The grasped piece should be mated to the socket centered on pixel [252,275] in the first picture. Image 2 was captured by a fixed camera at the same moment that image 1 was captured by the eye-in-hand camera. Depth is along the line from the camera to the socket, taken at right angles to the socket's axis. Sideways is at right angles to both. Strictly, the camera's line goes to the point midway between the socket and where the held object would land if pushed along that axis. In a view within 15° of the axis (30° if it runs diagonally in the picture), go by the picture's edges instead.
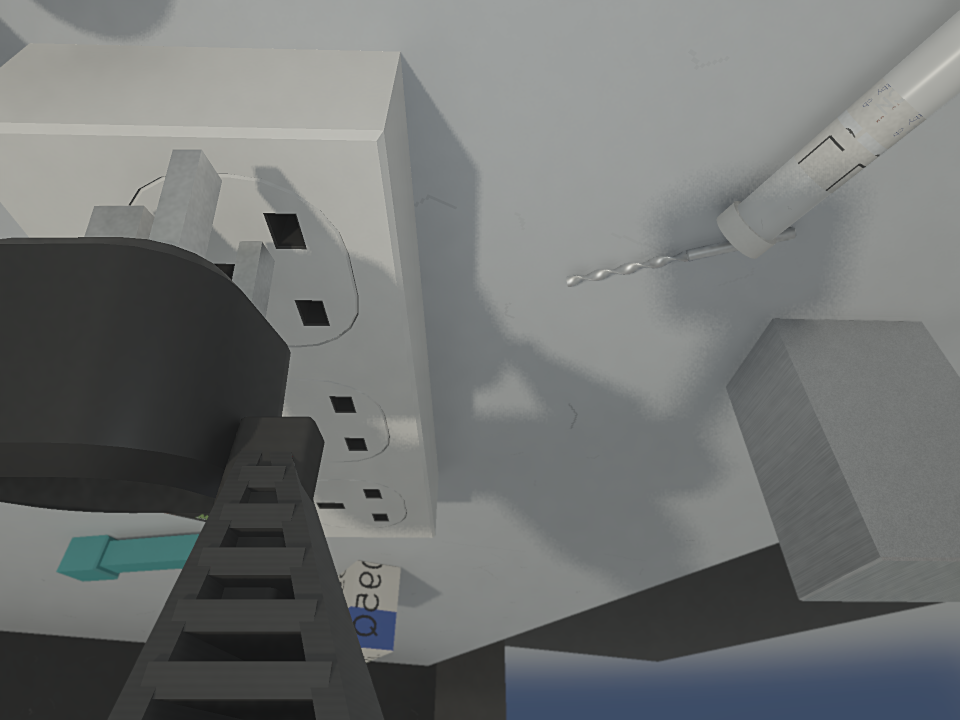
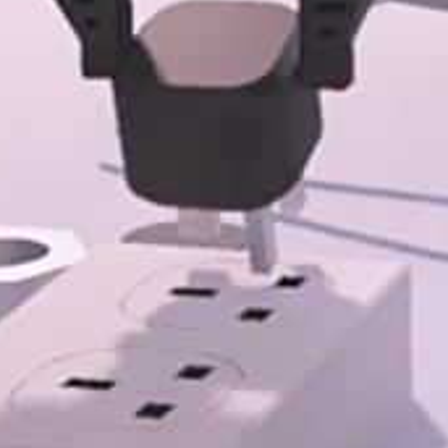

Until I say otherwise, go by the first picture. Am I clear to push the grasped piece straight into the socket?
Not yet. Tilt the grasped piece's back end 10° left and 13° towards the camera, pivoting on its tip. Shift the grasped piece 16 mm right and 13 mm away from the camera. Then guide it straight in.
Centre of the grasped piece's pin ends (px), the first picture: (173, 211)
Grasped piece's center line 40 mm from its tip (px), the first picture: (111, 455)
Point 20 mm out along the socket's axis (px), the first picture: (222, 353)
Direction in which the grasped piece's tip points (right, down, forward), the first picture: [0.00, -0.93, 0.37]
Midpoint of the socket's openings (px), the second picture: (228, 294)
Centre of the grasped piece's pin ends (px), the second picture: (235, 236)
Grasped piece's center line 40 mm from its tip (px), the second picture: (214, 67)
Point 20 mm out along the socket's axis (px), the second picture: (225, 199)
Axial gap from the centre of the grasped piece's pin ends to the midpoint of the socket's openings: 6 mm
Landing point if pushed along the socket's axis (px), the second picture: (236, 264)
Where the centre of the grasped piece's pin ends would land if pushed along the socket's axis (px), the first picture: (186, 188)

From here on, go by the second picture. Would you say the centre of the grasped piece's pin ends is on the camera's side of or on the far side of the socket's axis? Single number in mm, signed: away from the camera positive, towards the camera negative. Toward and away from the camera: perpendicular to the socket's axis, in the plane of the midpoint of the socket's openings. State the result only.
20

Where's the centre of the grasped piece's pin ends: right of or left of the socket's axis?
Right

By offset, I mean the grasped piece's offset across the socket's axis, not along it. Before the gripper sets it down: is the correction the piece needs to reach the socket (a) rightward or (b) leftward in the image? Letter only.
b
